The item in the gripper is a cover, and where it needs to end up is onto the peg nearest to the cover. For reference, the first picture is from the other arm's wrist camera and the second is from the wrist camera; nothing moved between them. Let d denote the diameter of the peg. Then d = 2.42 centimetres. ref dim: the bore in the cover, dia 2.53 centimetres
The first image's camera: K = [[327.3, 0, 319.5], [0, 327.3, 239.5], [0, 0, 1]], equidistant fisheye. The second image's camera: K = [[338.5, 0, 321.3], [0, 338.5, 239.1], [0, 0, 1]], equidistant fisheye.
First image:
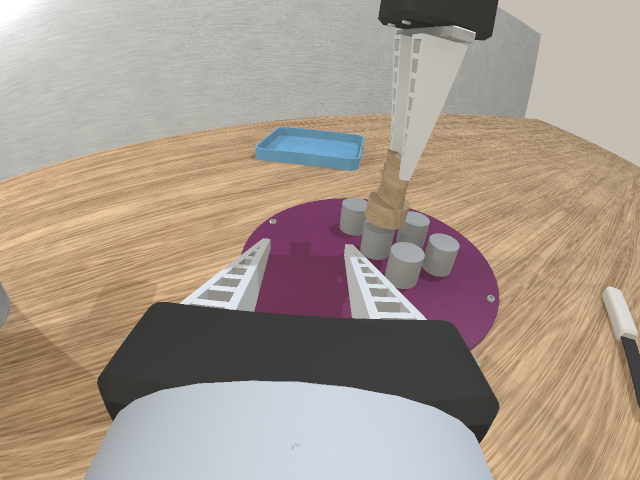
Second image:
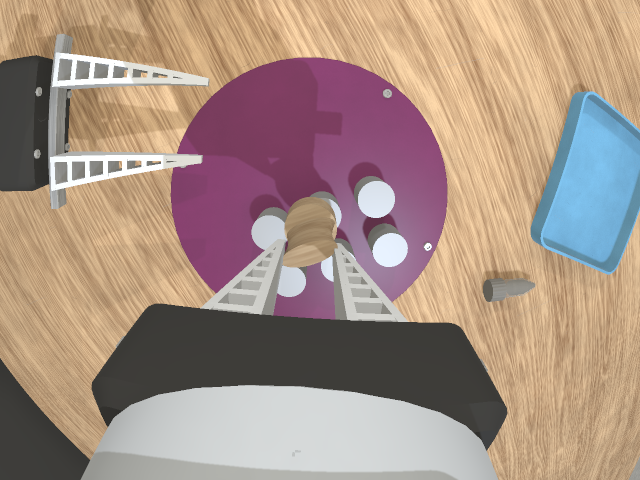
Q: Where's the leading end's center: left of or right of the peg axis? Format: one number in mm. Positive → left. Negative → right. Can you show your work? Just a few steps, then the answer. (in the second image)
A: Leading end at [311, 220], peg at [322, 216]
Gap along the axis ≈ 10.2 mm
Pushed straight on, it lands at [311, 216]
Its miss has a component of 11.1 px left
Scale that way ≈ 1.57 px/mm
Offset = 11.1 / 1.57 = 7.1 mm
Final answer: +7.1

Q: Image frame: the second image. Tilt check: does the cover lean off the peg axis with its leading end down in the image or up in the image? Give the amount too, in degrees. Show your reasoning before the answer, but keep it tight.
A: Leading end at [311, 220]
30 mm back along its center line: [309, 239]
If it were straight, that would be at [310, 235]
The difference has a component of 4.4 px down in the image
At about 1.81 px/mm, that's 4.4 / 1.81 = 2.4 mm
Its tail end leans asin(2.4 / 30) = 5° that way, so its leading end points up in the image
Final answer: 5° up

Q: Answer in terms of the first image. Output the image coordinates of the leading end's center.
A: [384, 218]

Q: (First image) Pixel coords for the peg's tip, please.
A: [379, 225]

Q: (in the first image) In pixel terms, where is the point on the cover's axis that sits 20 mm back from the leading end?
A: [391, 194]

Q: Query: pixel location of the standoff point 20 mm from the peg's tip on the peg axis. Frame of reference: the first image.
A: [384, 202]

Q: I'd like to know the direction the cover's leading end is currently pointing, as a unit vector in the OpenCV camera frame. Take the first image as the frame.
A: [-0.15, 0.82, 0.55]

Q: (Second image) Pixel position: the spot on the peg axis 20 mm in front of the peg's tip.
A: [323, 224]

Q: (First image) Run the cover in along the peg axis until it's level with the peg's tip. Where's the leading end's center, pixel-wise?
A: [382, 230]

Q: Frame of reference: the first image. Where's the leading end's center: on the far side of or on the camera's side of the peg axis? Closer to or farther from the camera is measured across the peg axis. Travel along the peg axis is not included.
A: camera's side

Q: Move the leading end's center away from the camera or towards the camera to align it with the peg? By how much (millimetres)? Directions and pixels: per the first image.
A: 6.6 mm away
